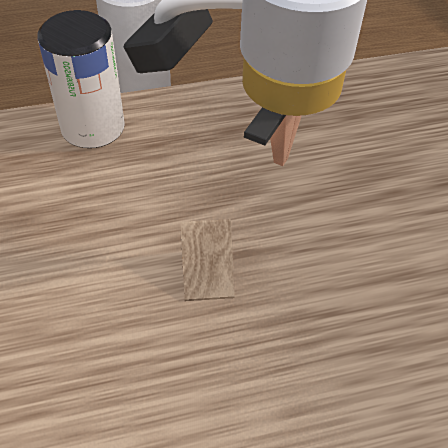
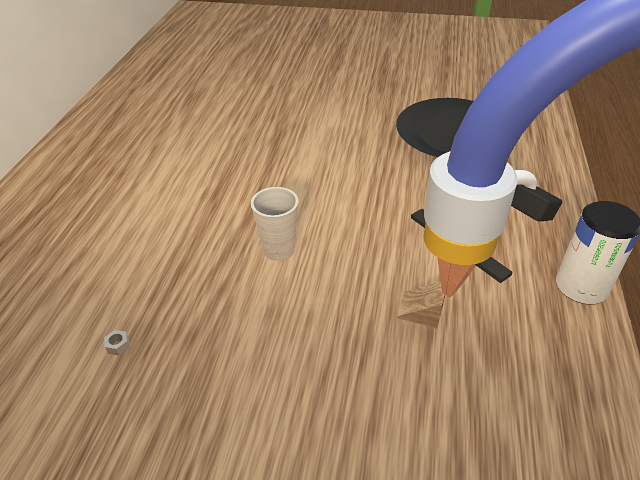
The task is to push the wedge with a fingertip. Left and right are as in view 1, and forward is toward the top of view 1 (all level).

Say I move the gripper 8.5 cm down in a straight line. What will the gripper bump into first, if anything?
Nothing
